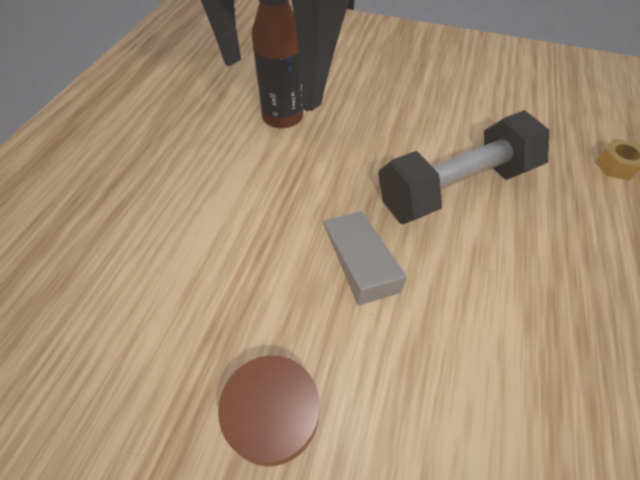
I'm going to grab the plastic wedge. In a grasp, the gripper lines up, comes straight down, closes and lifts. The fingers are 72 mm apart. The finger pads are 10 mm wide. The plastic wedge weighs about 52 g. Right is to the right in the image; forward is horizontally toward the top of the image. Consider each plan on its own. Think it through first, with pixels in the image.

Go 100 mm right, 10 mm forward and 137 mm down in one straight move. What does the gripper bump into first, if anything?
Path of the gripper's tip: [270, 83] to [383, 201]
Height above the table: 142 mm to 4 mm
After 130 mm, a finger hits the dumbbell at [410, 189].
Answer: The dumbbell

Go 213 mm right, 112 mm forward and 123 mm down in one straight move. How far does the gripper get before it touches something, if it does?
Path of the gripper's tip: [270, 83] to [478, 123]
Height above the table: 142 mm to 19 mm
After 228 mm, a finger hits the dumbbell at [504, 122].
Answer: About 228 mm

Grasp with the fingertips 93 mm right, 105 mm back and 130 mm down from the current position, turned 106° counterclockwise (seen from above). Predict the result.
Open fingertips: [373, 341] and [403, 268]
Their height above the table: 11 mm
Way in: clear.
The fingers overlap it by 16 mm from their tips.
They only catch its edge, so the first finger pushes it aside.
Answer: A finger catches its edge, and pushes it aside.
